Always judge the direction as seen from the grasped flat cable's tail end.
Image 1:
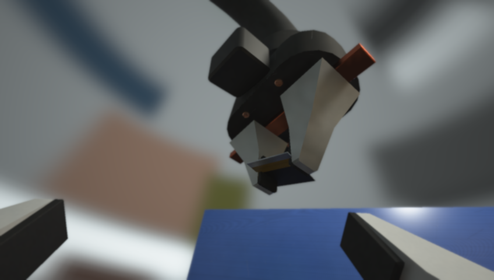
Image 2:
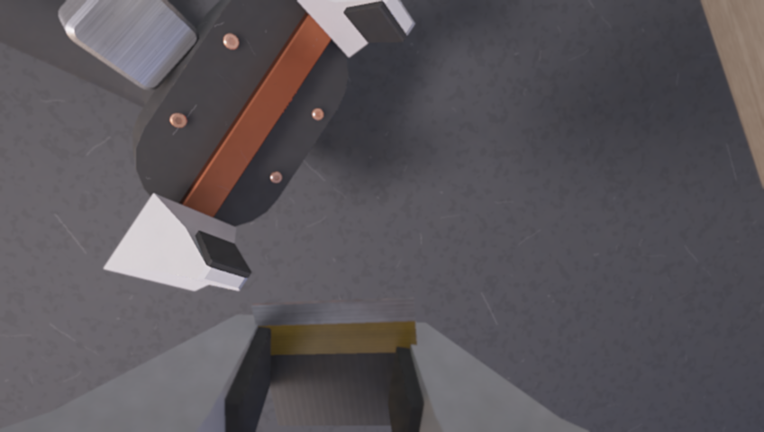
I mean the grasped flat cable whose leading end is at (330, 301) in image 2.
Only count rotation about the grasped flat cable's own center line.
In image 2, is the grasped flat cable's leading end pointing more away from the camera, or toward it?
Toward
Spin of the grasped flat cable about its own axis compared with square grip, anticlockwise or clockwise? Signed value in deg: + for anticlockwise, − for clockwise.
10
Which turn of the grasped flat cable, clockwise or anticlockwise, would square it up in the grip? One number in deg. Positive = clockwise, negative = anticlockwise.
10
